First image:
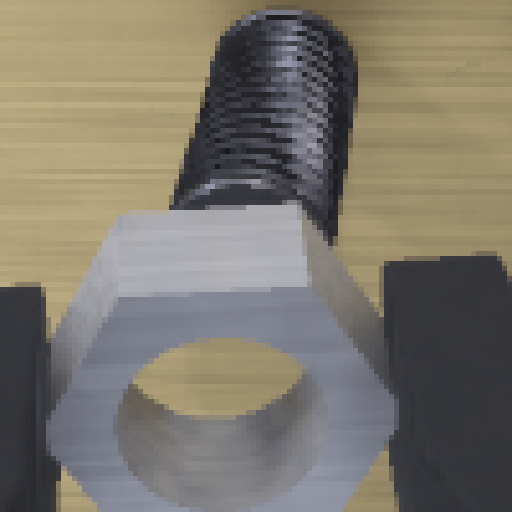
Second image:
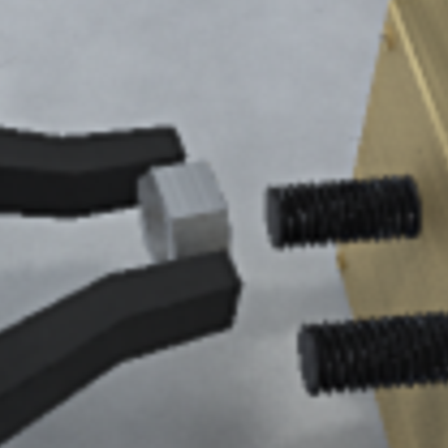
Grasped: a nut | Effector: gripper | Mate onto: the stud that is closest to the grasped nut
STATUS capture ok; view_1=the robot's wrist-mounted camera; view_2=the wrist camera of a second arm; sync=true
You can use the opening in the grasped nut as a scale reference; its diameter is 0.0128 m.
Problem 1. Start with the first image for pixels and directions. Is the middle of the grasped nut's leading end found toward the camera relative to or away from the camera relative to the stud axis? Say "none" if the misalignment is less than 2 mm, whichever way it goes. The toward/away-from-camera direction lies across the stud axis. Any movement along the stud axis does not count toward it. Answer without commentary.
none
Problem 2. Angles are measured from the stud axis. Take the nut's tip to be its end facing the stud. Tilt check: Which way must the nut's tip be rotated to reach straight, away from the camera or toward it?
The tip must be rotated 6° toward the camera.
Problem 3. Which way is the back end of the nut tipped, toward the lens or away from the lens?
Toward the lens
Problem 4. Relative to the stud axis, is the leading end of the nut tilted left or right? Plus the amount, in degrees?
left, 9°
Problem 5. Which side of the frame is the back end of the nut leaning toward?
Right
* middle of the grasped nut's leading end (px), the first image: (216, 336)
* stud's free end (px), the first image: (246, 251)
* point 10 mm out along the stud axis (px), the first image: (226, 337)
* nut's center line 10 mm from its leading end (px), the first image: (222, 425)
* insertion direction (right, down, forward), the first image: [0.21, -0.48, 0.85]
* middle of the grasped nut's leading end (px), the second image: (211, 218)
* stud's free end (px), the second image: (271, 217)
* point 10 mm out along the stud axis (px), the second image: (215, 222)
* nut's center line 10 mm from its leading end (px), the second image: (157, 228)
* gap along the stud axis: 10.7 mm
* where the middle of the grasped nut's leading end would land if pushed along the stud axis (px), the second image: (270, 213)
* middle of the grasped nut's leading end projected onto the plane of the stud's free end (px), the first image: (238, 244)
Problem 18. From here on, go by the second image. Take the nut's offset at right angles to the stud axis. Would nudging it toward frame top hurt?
Yes
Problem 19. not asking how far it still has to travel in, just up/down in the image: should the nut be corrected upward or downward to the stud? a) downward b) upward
a
